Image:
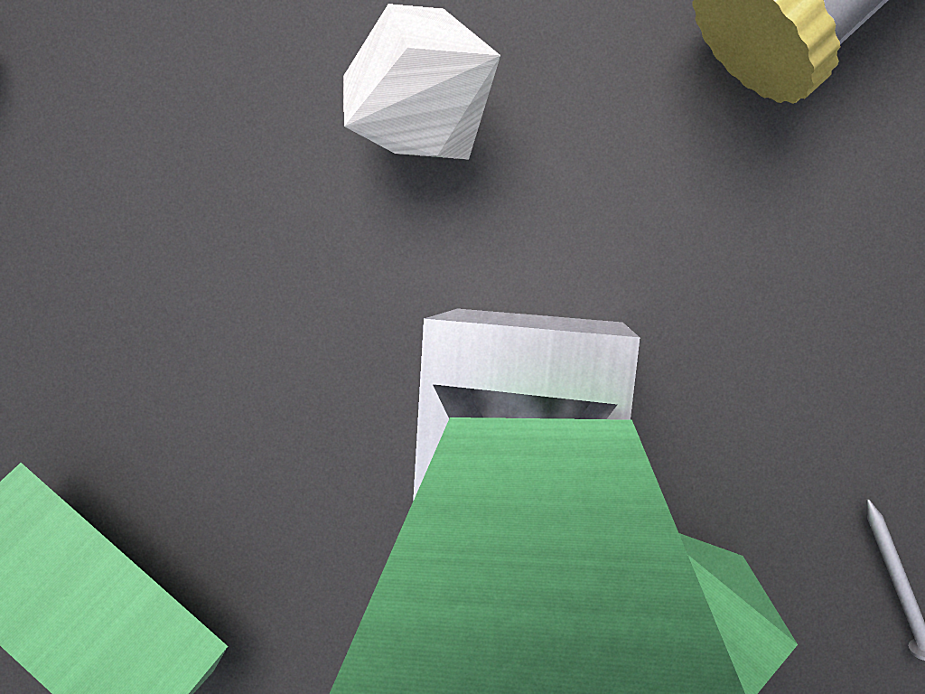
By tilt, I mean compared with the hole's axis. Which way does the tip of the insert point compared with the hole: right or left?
Left

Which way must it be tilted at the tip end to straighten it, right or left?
right

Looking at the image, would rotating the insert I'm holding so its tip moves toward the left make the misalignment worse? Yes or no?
Yes

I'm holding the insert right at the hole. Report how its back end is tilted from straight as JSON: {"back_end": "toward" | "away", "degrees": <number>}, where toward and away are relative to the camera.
{"back_end": "away", "degrees": 6}

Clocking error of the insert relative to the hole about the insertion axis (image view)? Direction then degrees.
CCW 5 deg

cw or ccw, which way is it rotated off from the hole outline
ccw

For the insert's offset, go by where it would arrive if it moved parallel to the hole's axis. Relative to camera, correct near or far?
Near

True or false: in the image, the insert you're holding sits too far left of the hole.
False
